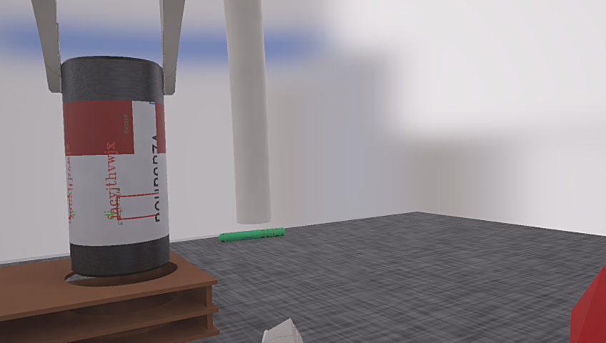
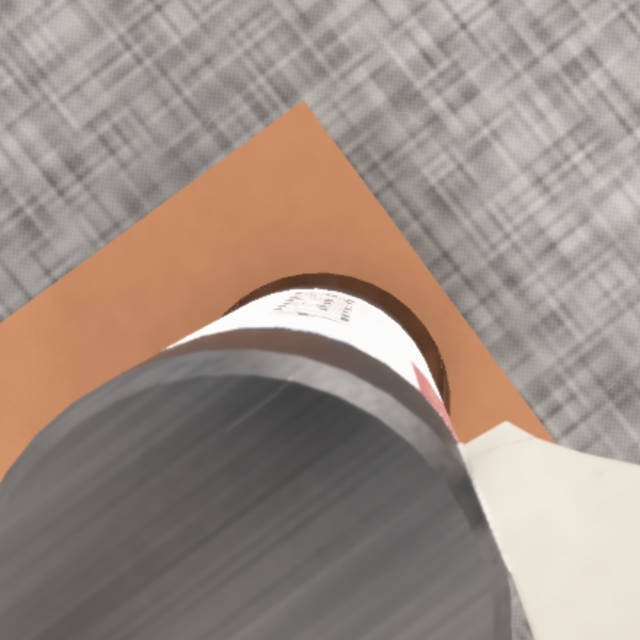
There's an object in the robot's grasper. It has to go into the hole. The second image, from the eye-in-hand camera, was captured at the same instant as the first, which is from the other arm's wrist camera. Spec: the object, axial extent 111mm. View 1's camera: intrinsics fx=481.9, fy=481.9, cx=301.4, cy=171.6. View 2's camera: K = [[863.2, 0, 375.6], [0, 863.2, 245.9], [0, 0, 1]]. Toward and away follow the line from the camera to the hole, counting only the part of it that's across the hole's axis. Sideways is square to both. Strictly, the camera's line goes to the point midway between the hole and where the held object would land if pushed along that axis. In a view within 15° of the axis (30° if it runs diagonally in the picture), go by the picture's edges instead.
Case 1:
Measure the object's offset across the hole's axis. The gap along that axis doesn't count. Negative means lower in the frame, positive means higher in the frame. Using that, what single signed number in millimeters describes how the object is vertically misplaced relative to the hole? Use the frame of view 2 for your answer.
+1 mm
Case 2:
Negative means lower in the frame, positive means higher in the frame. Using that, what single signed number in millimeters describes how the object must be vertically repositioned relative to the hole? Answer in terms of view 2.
-1 mm
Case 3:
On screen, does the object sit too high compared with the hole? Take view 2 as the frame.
Yes
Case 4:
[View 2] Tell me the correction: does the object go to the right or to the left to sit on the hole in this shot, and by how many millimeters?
To the right, 1 millimeter
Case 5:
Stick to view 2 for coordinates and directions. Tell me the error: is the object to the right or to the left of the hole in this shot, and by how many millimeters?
To the left, 1 millimeter
